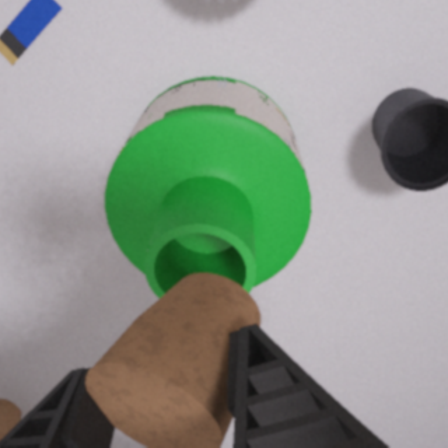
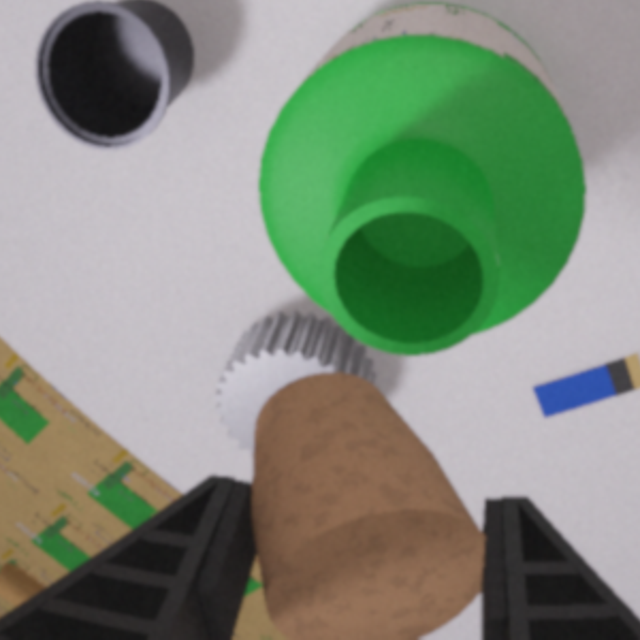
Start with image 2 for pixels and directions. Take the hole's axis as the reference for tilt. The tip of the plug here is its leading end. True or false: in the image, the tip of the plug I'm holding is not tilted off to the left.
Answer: False
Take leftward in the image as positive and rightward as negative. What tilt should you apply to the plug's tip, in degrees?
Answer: -21°
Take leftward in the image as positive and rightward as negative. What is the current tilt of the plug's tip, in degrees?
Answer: 21°
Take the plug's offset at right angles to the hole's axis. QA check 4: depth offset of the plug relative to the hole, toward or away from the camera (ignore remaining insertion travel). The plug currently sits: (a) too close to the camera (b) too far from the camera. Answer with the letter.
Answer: b
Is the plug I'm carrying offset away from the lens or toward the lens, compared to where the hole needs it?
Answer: It's offset away from the lens.
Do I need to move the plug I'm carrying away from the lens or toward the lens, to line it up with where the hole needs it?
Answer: I need to move it toward the lens.
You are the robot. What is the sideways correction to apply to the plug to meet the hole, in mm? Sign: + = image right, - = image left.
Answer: +8 mm
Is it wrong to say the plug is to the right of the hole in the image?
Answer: Yes
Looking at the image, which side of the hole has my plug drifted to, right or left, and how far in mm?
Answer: Left, 8 mm
